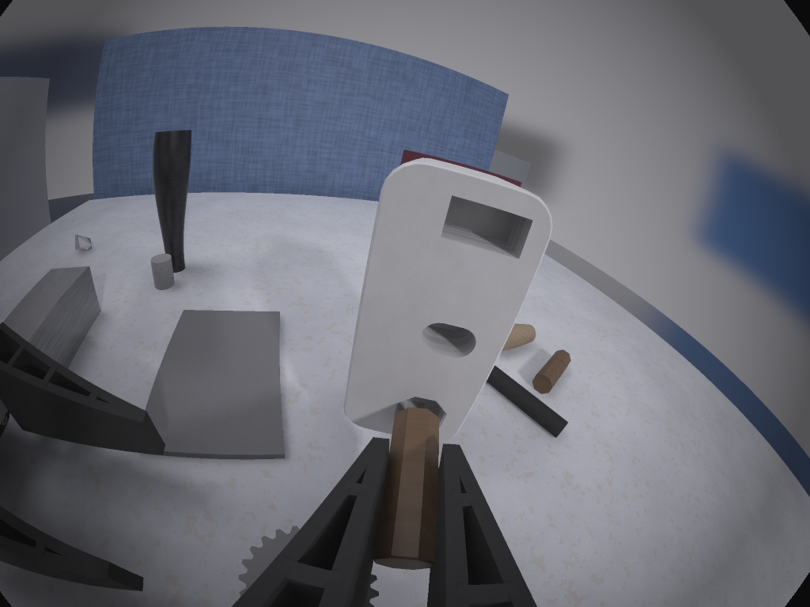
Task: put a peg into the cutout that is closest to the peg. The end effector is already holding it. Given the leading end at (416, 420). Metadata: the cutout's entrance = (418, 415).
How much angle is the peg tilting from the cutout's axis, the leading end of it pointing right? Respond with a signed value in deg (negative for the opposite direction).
-0.8
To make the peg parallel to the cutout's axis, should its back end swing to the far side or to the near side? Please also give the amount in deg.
Near side, 1.1°
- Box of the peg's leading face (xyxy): [396, 407, 437, 432]
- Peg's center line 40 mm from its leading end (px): (404, 552)
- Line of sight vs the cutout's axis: 49.2°
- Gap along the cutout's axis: 3.2 mm
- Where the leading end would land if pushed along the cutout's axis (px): (417, 412)
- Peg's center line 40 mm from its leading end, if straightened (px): (402, 551)
